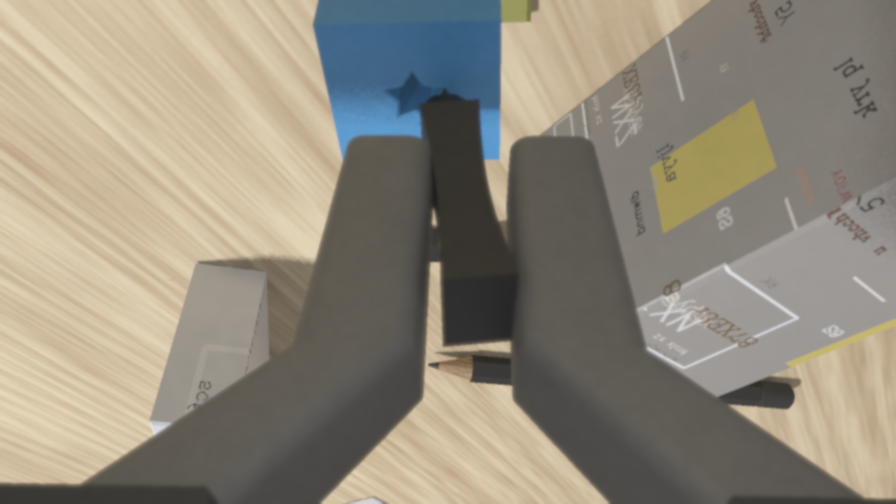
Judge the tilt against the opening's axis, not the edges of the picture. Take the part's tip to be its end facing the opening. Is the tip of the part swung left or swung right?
It's swung left.
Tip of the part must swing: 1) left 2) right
2
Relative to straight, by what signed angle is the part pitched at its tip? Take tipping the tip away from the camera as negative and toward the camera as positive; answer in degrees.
-9°
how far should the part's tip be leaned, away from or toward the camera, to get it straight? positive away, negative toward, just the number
-9°
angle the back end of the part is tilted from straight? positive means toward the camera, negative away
+9°
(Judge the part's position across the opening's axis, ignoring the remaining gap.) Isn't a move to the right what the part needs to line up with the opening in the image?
No
